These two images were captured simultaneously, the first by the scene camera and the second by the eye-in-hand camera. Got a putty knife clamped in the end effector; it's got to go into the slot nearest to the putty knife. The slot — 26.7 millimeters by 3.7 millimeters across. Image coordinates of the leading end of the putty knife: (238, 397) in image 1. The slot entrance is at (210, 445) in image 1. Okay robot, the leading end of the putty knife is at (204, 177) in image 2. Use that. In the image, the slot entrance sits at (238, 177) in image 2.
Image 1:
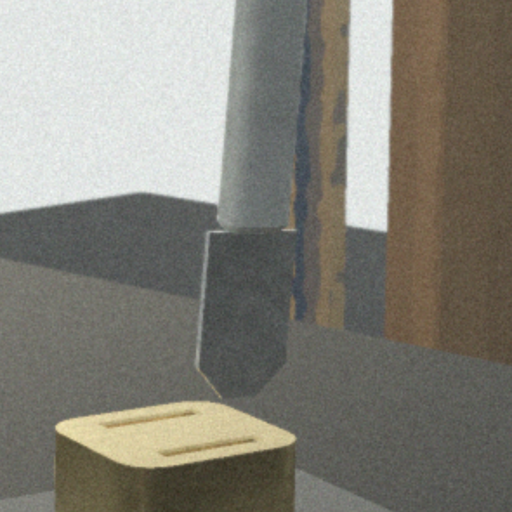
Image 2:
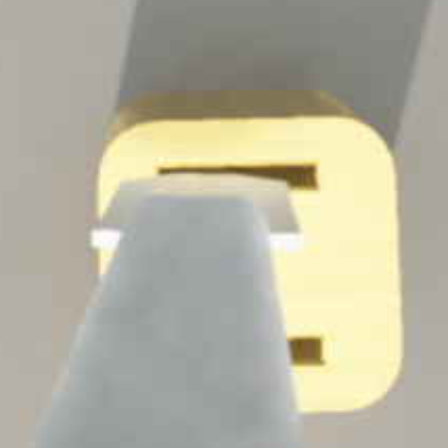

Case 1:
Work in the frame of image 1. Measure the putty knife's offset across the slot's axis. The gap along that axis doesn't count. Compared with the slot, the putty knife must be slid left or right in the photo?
Left

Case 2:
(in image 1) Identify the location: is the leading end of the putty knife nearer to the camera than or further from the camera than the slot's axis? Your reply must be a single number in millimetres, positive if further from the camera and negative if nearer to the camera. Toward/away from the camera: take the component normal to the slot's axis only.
1.1

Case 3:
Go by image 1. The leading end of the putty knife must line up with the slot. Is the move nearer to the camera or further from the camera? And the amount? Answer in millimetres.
1.1 mm nearer

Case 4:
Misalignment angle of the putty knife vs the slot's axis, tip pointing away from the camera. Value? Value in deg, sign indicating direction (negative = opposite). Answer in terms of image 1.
-1

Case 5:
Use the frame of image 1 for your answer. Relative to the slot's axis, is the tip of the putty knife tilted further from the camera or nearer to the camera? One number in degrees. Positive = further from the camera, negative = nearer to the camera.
-1

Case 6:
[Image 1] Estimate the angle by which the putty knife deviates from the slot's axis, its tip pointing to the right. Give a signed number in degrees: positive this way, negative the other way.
-4

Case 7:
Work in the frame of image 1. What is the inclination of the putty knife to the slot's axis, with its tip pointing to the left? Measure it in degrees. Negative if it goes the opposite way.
4
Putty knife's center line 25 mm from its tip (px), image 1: (246, 295)
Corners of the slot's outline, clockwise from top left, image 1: (158, 451), (252, 436), (260, 439), (166, 455)
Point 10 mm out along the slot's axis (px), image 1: (210, 405)
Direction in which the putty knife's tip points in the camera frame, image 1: [-0.08, 0.99, 0.10]
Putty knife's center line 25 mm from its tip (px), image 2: (200, 211)
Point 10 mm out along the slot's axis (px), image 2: (242, 191)
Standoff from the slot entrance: 11.8 mm
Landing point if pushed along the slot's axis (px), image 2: (201, 162)
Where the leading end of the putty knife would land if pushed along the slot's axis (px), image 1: (237, 444)

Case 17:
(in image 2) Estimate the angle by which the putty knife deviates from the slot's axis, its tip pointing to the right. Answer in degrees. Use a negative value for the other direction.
4
